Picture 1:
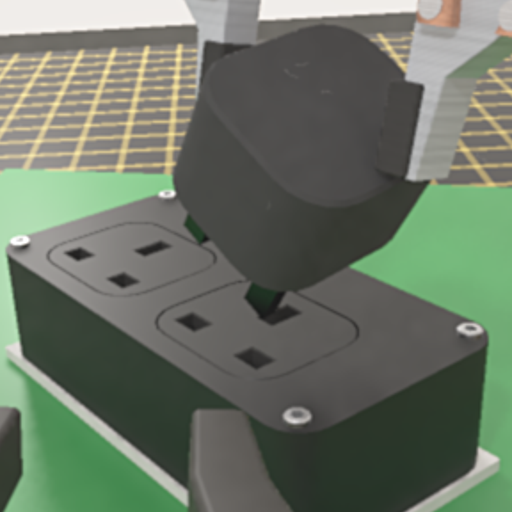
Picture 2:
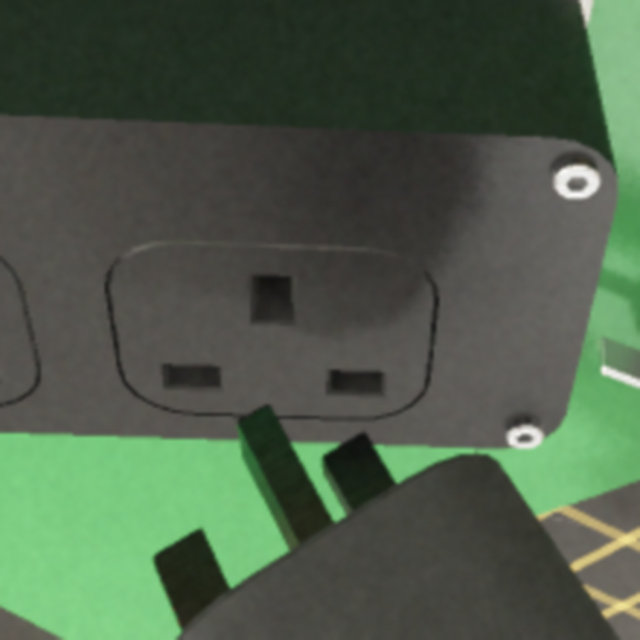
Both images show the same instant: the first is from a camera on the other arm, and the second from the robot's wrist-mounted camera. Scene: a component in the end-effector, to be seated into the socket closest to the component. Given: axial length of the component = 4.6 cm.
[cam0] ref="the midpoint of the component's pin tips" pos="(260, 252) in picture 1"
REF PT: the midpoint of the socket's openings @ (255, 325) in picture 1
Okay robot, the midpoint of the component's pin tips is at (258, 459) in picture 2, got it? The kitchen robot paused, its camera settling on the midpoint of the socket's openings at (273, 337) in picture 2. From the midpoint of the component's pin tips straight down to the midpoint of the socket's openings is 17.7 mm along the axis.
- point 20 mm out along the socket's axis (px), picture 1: (253, 245)
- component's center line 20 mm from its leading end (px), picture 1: (288, 195)
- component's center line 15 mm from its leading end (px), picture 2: (320, 579)
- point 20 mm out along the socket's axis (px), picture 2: (256, 487)
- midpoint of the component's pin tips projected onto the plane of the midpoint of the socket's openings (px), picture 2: (273, 327)
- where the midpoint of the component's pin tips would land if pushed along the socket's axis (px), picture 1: (261, 322)

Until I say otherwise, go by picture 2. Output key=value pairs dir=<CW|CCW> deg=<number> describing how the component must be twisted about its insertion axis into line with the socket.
dir=CW deg=3

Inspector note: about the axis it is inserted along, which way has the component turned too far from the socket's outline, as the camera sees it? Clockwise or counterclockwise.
counterclockwise

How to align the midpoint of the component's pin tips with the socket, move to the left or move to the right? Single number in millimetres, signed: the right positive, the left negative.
0

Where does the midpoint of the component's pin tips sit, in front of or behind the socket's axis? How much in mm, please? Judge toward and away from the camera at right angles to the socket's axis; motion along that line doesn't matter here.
2 mm in front

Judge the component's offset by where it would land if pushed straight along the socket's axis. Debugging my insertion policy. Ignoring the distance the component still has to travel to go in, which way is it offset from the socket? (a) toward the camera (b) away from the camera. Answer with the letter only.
a

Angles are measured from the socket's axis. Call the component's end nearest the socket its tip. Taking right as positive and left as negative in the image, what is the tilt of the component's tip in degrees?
-33°

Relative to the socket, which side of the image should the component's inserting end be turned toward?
Right
